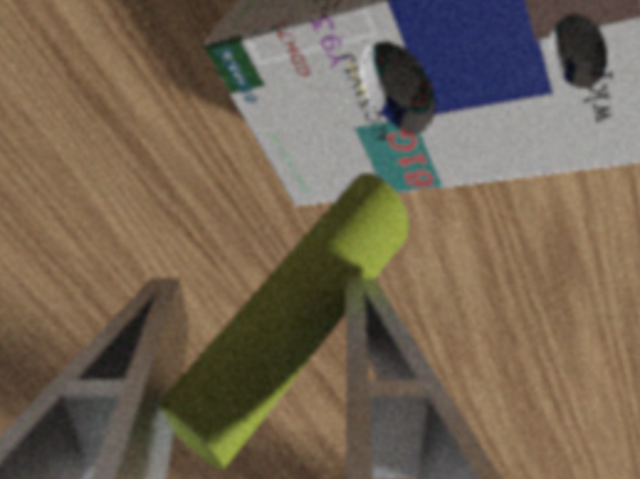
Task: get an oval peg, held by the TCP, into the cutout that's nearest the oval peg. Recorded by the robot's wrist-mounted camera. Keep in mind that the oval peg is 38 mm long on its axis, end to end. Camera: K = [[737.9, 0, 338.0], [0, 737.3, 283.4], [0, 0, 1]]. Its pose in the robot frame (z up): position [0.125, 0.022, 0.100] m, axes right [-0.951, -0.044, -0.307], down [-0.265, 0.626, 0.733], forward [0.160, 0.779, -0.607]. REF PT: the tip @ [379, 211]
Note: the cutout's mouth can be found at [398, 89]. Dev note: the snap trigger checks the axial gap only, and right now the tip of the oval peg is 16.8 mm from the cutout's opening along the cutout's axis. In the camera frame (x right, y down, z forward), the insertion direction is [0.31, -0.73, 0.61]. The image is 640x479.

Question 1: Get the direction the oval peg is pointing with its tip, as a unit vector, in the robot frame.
[-0.30, -0.17, -0.94]

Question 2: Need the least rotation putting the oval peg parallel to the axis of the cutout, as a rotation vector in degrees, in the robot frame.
[10, -18, 0]

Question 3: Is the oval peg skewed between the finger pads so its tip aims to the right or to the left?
right

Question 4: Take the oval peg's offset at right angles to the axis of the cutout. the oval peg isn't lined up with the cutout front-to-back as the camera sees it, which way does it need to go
forward, toward the camera

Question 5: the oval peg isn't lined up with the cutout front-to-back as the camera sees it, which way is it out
back, away from the camera

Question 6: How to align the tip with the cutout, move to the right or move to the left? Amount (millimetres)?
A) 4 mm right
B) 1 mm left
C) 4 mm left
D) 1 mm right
C

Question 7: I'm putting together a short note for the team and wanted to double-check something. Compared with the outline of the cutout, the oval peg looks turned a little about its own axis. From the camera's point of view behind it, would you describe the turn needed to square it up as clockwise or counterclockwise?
Counterclockwise

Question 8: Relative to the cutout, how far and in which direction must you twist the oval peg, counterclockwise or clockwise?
Twist it 23° counterclockwise.

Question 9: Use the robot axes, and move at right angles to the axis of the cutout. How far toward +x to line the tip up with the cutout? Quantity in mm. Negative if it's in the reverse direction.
3

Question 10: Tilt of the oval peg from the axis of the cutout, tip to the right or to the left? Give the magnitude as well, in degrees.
right, 15°

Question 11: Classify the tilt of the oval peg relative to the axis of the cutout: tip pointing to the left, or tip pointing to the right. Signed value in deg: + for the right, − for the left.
15

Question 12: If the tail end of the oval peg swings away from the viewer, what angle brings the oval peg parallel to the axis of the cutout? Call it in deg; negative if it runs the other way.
-14

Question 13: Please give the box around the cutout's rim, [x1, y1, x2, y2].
[362, 41, 434, 133]

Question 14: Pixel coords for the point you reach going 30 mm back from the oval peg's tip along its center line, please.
[234, 384]

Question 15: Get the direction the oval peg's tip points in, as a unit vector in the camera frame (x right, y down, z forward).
[0.58, -0.71, 0.39]

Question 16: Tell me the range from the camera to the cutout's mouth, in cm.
10.7 cm

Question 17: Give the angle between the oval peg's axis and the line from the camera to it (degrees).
61°

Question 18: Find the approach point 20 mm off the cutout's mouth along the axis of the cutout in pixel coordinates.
[356, 182]

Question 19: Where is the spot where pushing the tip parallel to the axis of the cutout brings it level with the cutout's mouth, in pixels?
[410, 134]

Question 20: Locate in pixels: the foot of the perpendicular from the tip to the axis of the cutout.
[363, 166]

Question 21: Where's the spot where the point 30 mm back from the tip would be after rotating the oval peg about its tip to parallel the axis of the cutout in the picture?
[303, 398]

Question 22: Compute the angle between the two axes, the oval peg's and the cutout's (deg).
20°
